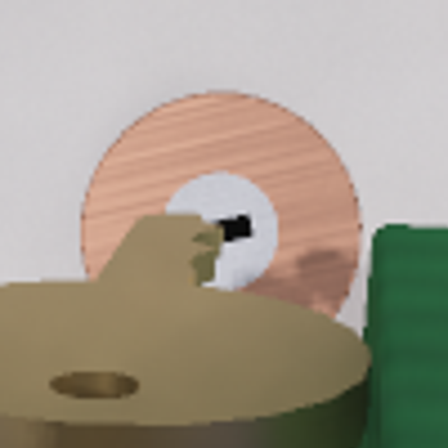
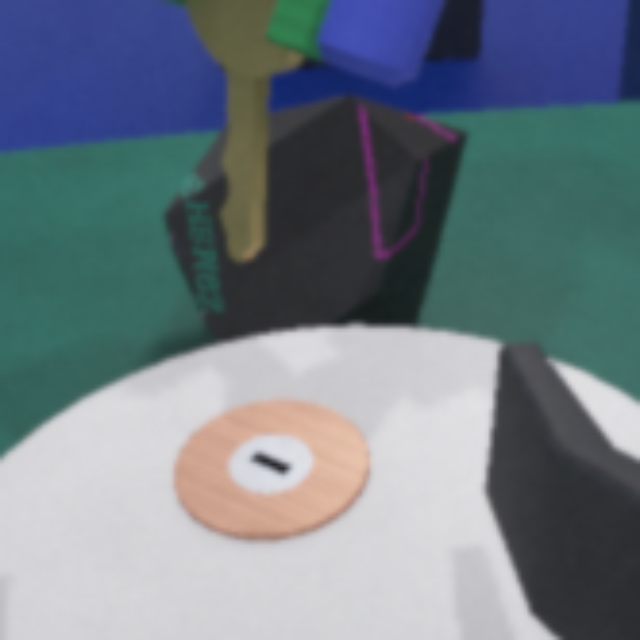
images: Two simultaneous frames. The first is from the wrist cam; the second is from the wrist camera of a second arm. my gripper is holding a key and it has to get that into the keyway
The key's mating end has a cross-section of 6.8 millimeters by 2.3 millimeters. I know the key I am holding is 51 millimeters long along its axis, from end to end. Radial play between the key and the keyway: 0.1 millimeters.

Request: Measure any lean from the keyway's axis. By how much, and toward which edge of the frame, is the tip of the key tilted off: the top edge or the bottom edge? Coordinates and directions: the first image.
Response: 12° toward the top edge
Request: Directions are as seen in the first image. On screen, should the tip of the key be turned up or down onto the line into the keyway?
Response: down
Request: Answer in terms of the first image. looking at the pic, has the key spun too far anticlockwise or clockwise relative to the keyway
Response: clockwise
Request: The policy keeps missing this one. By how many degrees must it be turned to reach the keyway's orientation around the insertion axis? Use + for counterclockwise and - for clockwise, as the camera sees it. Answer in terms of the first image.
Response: 16°
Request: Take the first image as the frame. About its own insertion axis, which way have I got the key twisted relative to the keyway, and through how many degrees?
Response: Clockwise, through 16 degrees.
